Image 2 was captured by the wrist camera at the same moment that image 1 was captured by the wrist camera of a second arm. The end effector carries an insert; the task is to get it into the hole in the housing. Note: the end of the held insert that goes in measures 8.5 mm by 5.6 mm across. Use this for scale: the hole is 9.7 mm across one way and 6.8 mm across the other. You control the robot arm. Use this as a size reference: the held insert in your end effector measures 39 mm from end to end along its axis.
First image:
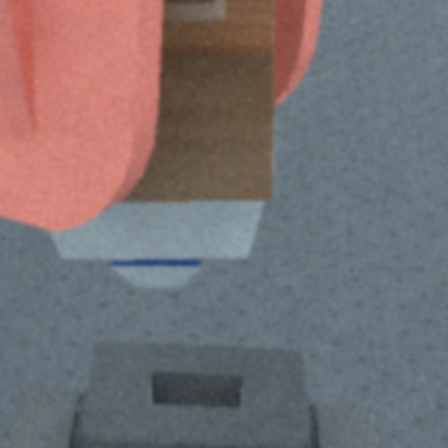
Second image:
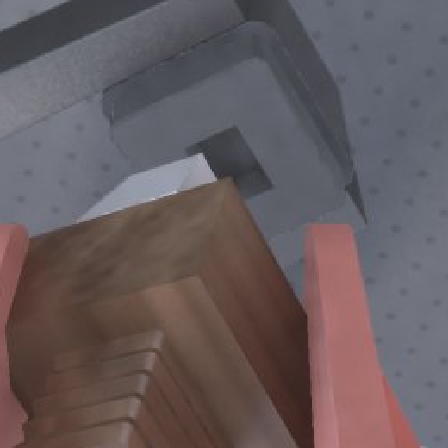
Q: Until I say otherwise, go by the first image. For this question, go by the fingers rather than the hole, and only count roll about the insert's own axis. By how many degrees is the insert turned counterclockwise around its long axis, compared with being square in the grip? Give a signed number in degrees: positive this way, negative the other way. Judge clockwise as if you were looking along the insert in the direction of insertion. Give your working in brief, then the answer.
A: Across its tip, its midline runs from (138, 278) to (182, 277)
Square in the fingers, that would run from (141, 272) to (180, 283)
So it's rolled about 27° counterclockwise
Answer: 27

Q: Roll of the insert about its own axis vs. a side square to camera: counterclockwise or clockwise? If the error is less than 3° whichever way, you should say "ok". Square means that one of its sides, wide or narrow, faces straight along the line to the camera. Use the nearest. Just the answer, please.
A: Clockwise

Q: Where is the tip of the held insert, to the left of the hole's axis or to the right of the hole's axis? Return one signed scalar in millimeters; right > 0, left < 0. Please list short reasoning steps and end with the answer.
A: Tip at (160, 277), hole at (197, 389)
Gap along the axis ≈ 12.1 mm
Pushed straight in, it lands at (158, 385)
Its miss has a component of 39.1 px left
Scale that way ≈ 9.52 px/mm
Offset = 39.1 / 9.52 = 4.1 mm
Answer: -4.1

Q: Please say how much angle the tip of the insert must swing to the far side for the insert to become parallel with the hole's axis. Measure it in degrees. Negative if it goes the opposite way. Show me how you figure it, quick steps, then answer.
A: If it were straight, the insert would be seen about 65° from end-on
It's seen about 55° from end-on
Its tail end leans 65 - 55 = 10° to the near side, so its tip points to the far side
Answer: -10

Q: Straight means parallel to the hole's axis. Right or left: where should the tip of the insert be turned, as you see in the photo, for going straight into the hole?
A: left

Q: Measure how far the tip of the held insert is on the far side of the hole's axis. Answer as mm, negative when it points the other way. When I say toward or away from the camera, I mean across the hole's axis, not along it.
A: 0.5
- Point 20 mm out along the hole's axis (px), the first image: (205, 204)
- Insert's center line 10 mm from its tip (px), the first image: (153, 188)
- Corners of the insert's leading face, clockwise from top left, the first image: (139, 269), (183, 269), (182, 286), (137, 286)
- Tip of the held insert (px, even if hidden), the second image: (215, 203)
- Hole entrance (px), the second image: (229, 168)
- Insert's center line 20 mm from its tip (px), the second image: (170, 337)
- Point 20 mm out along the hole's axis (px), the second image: (230, 282)
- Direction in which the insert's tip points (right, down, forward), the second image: [0.20, -0.40, 0.89]
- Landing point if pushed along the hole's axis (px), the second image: (216, 140)

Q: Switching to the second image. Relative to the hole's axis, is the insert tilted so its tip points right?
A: Yes

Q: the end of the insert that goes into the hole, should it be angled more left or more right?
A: left

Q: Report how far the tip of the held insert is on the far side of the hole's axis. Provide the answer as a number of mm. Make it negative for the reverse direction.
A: -3.8

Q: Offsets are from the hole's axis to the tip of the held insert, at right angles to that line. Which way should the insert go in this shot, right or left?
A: It should go right.
